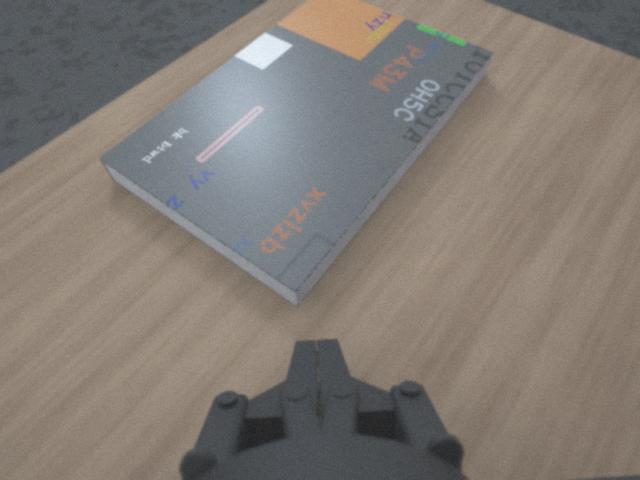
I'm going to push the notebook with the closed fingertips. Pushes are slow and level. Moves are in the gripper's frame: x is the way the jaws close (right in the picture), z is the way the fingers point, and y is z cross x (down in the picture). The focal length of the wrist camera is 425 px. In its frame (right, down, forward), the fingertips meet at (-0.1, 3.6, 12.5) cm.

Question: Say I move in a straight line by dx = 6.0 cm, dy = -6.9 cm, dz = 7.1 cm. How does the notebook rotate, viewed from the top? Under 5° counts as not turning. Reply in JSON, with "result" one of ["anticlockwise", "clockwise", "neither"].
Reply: {"result": "neither"}
